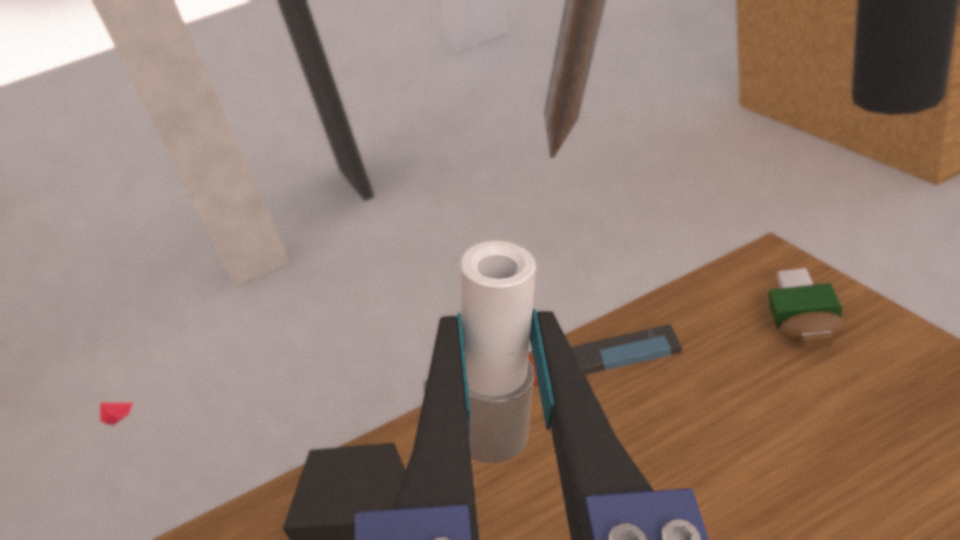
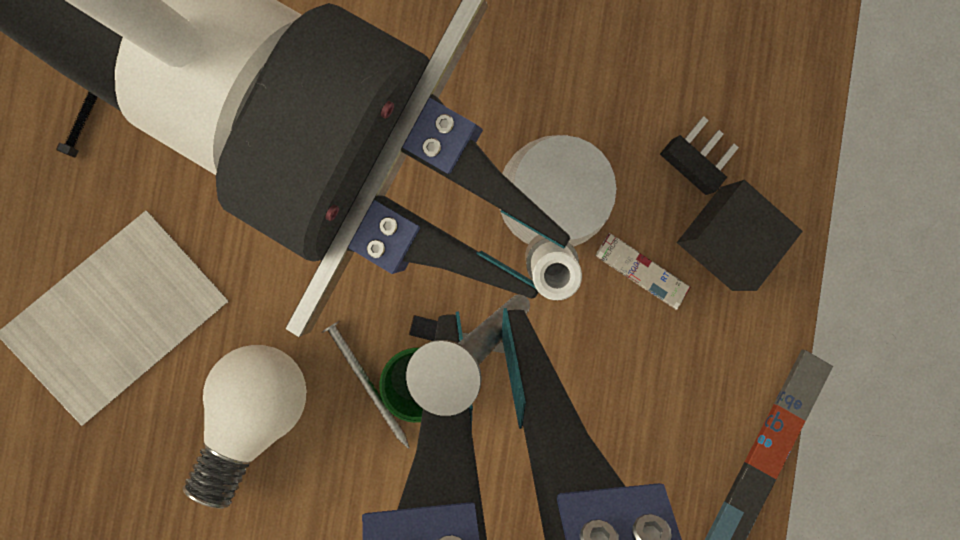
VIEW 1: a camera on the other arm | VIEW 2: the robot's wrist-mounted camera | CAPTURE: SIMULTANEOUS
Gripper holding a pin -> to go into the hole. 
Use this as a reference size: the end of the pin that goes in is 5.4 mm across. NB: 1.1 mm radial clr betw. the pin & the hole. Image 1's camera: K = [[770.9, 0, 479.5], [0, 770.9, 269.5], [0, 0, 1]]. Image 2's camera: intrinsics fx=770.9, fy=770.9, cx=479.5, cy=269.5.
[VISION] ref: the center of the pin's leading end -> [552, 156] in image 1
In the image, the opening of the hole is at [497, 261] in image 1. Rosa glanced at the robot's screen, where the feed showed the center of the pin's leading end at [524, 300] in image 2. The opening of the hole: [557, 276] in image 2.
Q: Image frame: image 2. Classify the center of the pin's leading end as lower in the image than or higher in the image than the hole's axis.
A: lower
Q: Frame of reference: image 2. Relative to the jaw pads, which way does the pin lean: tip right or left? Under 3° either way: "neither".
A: right
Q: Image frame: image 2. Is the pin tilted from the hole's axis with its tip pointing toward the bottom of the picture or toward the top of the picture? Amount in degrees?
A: down, 1°
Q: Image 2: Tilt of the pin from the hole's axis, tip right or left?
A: right
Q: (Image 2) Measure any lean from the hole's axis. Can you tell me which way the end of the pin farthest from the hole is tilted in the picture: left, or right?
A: Left
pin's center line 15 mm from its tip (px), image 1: [569, 74]
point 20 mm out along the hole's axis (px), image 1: [502, 168]
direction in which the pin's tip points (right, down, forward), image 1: [-0.10, 0.68, 0.72]
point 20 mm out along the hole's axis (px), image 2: [561, 287]
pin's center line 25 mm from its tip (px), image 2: [506, 317]
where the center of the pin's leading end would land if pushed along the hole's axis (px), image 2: [523, 284]
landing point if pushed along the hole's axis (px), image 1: [540, 284]
